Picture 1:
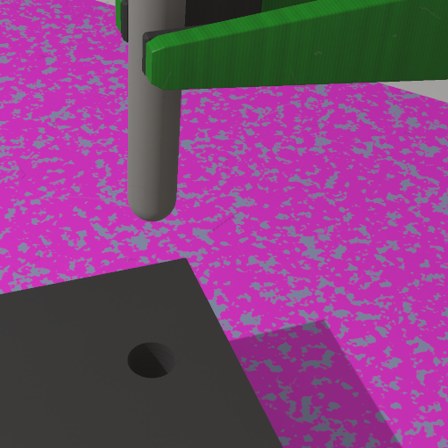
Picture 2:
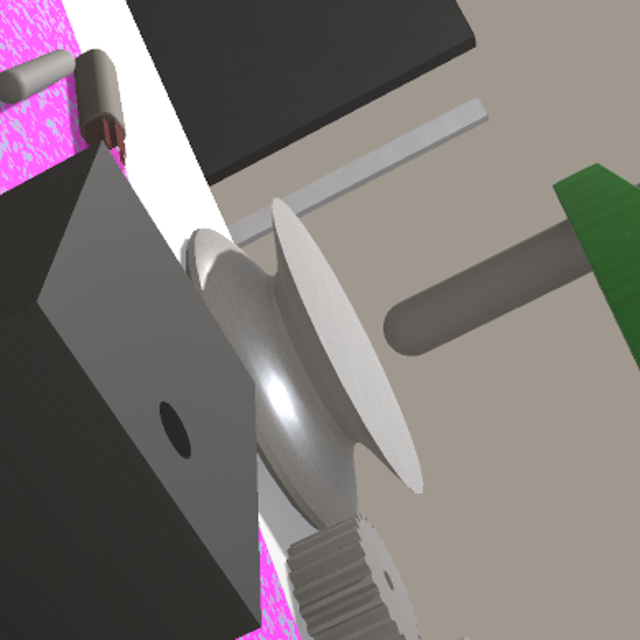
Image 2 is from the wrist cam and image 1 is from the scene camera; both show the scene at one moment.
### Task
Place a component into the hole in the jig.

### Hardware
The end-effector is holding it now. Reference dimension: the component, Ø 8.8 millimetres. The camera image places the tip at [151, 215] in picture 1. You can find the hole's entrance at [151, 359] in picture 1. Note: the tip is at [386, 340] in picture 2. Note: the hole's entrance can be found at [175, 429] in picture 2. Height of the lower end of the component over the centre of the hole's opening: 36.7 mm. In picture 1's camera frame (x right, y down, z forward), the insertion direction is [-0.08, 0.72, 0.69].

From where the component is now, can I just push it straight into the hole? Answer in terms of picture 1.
No. Shift the component 0.8 mm right and 2.2 mm to the near side. Then guide it straight in.
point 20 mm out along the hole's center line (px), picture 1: [153, 289]
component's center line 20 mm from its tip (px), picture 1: [154, 124]
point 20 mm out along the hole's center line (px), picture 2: [285, 375]
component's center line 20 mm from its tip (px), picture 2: [502, 283]
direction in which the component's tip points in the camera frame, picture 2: [-0.88, 0.45, 0.13]
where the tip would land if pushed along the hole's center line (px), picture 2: [182, 440]
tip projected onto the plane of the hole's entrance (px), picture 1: [148, 352]
